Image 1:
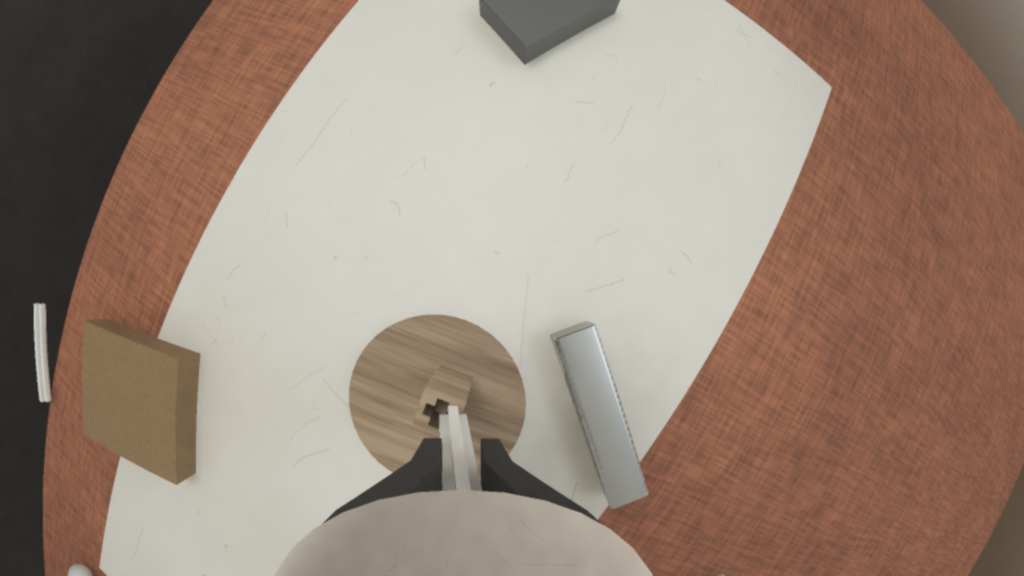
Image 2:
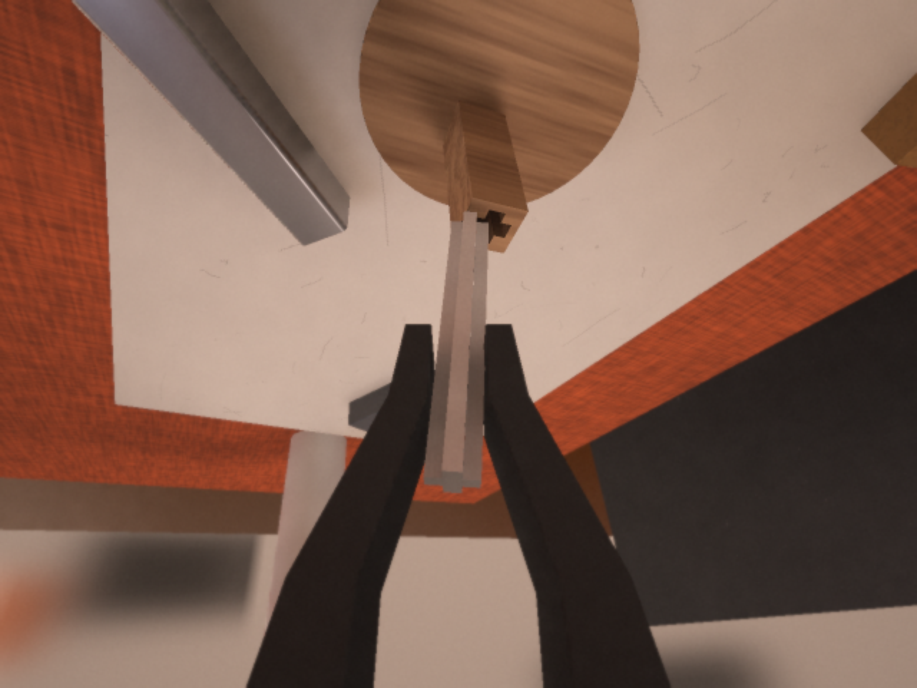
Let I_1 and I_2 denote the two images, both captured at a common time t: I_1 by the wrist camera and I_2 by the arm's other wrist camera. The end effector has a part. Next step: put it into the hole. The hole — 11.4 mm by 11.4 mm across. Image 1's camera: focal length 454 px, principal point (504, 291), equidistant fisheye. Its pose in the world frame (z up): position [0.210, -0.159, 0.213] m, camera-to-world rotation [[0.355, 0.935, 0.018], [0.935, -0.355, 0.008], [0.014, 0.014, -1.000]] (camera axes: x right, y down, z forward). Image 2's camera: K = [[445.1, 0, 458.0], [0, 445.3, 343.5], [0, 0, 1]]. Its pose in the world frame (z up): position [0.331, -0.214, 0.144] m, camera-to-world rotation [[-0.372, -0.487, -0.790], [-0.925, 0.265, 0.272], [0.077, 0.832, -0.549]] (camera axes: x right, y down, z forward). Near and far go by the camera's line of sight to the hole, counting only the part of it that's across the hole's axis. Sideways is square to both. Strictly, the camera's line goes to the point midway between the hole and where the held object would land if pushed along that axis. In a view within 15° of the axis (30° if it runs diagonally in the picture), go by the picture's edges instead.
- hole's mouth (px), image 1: (438, 414)
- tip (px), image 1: (452, 418)
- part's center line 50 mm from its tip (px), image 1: (460, 485)
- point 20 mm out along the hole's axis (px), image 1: (430, 430)
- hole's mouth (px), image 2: (489, 227)
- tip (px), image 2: (470, 227)
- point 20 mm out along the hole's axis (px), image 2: (498, 282)
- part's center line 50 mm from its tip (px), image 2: (459, 381)
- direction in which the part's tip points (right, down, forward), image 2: [0.06, -0.79, 0.61]
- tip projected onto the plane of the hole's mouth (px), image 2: (469, 224)
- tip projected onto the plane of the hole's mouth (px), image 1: (453, 417)

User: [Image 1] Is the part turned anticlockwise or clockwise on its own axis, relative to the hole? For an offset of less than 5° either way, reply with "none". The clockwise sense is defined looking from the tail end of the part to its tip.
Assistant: anticlockwise

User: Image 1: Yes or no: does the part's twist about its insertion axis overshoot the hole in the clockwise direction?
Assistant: No

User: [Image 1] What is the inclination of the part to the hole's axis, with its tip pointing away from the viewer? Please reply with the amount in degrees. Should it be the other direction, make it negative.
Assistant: -1

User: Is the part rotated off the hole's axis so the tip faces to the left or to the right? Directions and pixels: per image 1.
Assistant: left

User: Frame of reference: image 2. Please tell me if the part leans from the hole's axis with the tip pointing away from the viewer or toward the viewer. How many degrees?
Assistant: away, 6°

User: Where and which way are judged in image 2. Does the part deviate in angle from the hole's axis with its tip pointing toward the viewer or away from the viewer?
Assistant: away
